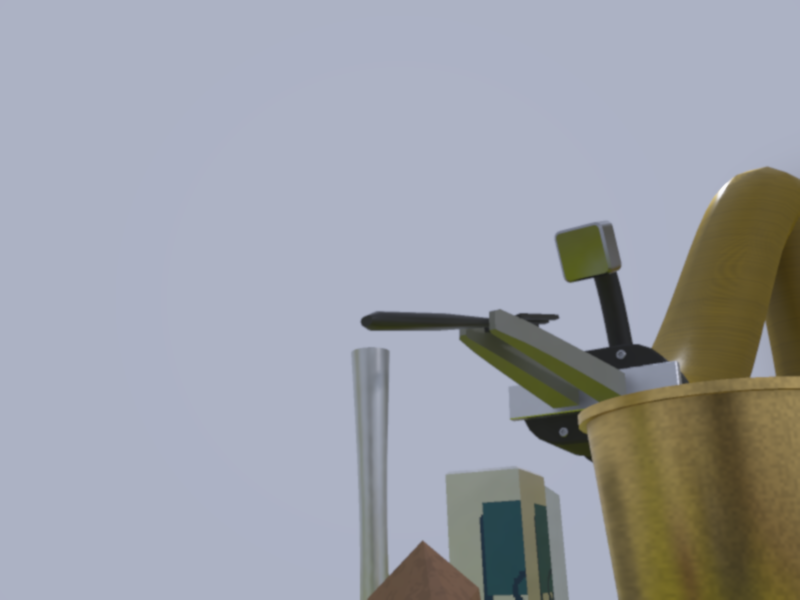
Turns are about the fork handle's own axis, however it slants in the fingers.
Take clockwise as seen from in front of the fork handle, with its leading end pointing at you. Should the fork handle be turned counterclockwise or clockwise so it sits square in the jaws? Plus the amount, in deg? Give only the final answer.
10° clockwise

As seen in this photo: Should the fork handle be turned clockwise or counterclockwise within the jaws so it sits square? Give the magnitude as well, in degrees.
10° clockwise

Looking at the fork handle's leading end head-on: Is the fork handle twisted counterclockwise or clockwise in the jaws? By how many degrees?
10° counterclockwise

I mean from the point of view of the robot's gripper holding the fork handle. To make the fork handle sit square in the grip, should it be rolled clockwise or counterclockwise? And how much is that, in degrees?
10° counterclockwise
